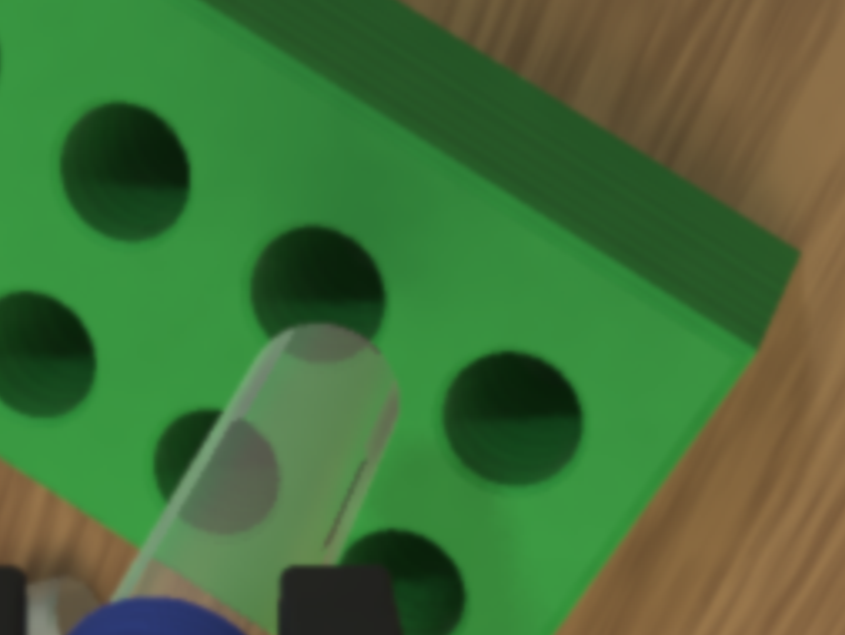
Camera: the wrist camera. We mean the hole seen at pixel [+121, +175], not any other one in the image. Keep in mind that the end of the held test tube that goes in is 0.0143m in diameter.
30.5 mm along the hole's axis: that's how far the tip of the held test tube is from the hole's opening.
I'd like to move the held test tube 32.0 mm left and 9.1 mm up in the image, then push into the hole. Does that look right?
Not yet. Tilt the held test tube's tail end 6° left, pivoting on its tip. Then make that move, and push it straight in.

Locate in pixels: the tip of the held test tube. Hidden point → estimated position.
(324,394)

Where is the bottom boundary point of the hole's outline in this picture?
(121,243)

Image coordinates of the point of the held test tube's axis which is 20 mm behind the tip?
(280,479)

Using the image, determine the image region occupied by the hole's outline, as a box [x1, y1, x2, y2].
[57, 104, 187, 243]

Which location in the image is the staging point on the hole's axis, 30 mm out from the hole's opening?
(7,257)

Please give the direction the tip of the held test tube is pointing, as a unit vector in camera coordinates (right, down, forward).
[0.26, -0.49, 0.83]

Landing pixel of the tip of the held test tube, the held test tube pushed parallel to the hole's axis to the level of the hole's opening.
(411,294)

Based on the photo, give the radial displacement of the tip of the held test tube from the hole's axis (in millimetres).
33.3
